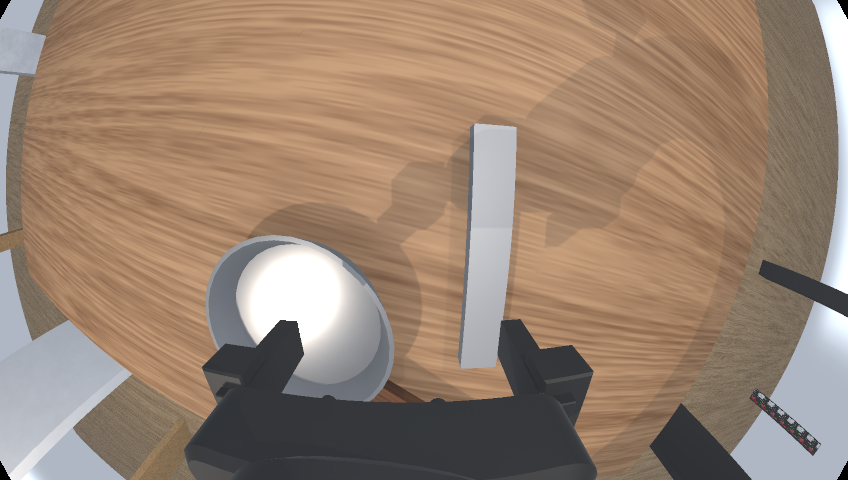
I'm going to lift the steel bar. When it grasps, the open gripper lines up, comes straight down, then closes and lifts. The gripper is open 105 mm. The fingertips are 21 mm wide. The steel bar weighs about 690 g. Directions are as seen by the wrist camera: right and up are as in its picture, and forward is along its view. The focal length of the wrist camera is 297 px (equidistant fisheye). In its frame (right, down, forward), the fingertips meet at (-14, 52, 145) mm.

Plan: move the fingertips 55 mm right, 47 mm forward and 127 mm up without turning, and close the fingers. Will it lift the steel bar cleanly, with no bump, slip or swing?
No

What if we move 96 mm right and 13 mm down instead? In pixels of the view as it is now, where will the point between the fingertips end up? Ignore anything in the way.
(571, 355)

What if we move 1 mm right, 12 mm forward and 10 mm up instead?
(400, 316)

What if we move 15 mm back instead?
(394, 352)

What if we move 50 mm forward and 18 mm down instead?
(404, 342)

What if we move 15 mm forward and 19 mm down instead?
(400, 363)

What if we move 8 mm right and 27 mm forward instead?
(415, 326)

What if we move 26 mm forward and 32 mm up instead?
(400, 274)

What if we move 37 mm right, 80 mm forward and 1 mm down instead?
(454, 308)
